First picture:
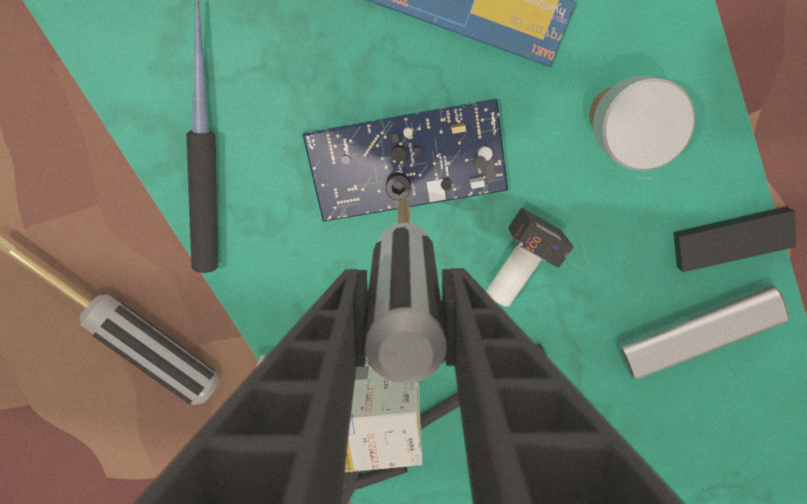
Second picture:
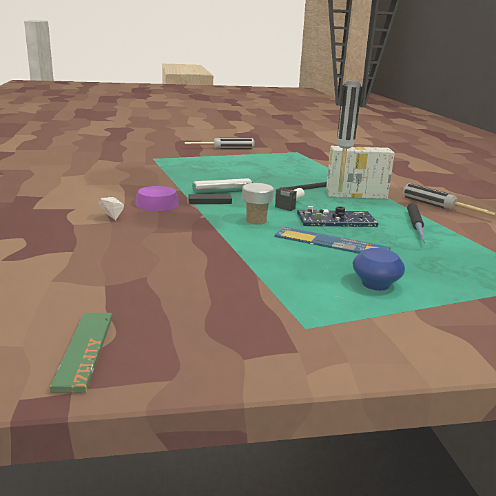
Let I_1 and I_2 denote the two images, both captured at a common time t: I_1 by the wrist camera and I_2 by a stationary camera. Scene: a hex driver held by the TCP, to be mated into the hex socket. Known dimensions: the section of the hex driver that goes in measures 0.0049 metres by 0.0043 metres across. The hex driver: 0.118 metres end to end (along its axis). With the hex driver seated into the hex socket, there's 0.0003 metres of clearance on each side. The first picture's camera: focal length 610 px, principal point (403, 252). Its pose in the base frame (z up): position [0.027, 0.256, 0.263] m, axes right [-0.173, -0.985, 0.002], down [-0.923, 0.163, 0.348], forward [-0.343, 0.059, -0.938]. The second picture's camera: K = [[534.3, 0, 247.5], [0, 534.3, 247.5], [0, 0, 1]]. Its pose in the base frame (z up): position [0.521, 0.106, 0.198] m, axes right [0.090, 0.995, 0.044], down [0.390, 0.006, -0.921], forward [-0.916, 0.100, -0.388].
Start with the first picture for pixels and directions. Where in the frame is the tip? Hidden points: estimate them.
(404, 204)
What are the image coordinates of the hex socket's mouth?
(398, 188)
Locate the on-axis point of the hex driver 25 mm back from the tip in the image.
(404, 223)
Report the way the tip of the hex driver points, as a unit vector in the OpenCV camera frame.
[0.00, -0.35, 0.94]
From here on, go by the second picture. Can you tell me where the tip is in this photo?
(339, 191)
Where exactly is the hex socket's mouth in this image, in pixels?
(340, 207)
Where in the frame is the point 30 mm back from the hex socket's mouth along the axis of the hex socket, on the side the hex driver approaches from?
(343, 181)
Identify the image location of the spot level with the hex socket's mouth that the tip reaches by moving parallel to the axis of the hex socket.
(338, 207)
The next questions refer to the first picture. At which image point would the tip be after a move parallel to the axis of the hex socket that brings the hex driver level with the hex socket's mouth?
(404, 192)
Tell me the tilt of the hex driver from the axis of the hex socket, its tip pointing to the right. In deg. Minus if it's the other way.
0
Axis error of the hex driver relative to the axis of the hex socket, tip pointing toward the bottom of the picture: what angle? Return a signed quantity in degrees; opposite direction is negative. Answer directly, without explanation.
0
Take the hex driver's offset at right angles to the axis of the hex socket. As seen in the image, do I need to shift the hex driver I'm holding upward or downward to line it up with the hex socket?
upward
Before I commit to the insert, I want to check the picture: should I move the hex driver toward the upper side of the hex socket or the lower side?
Move it toward the upper side in the picture.
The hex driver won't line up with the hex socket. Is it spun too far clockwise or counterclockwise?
It's spun 9° too far clockwise.
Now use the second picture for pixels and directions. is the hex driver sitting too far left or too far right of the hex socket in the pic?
too far left
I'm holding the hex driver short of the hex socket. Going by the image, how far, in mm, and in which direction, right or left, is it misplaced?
3 mm, left
